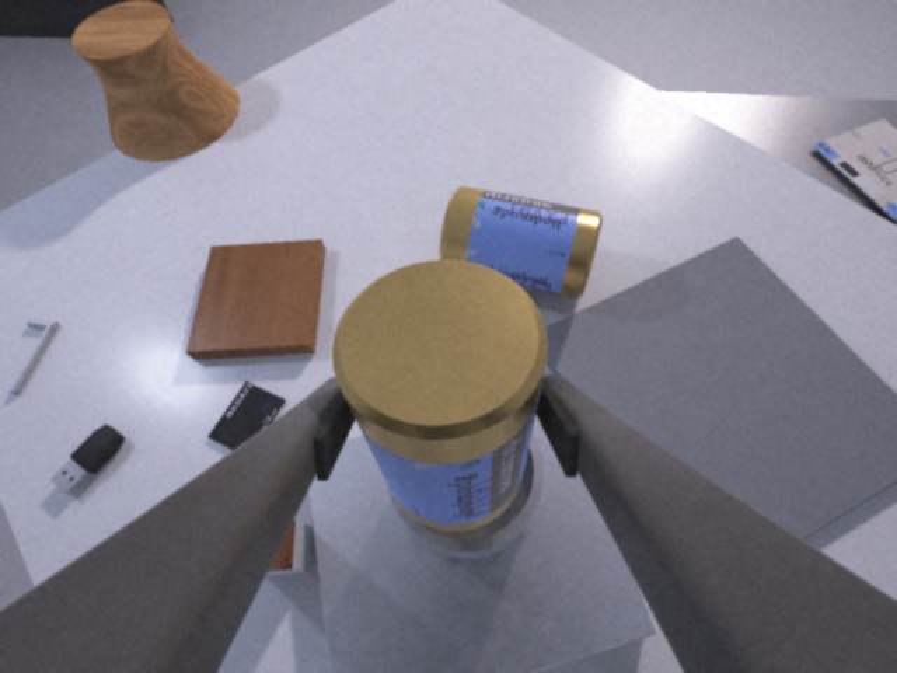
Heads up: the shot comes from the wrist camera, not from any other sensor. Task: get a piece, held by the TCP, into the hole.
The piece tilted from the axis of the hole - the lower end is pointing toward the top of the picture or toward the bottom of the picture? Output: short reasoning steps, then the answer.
Lower end at (454,461)
50 mm back along its center line: (445,389)
If it were straight, that would be at (445,412)
The difference has a component of 22.9 px toward the top of the picture
At about 3.87 px/mm, that's 22.9 / 3.87 = 5.9 mm
Its upper end leans asin(5.9 / 50) = 7° that way, so its lower end points toward the bottom of the picture
Answer: down
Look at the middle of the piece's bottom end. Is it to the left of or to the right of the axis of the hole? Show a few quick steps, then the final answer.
Lower end at (454,461), hole at (464,466)
Gap along the axis ≈ 11.5 mm
Pushed straight in, it lands at (456,469)
Its miss has a component of 8.5 px to the left
Scale that way ≈ 2.84 px/mm
Offset = 8.5 / 2.84 = 3.0 mm
Answer: left
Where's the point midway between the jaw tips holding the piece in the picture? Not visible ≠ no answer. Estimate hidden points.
(446,390)
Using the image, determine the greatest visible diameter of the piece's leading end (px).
124 px
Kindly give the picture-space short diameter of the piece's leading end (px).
120 px
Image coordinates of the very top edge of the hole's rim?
(463,401)
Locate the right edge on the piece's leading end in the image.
(517,460)
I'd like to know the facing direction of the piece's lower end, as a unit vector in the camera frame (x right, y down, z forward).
[0.06, 0.57, 0.82]
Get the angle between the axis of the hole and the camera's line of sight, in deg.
13°
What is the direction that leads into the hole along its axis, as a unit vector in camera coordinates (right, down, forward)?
[0.06, 0.46, 0.88]
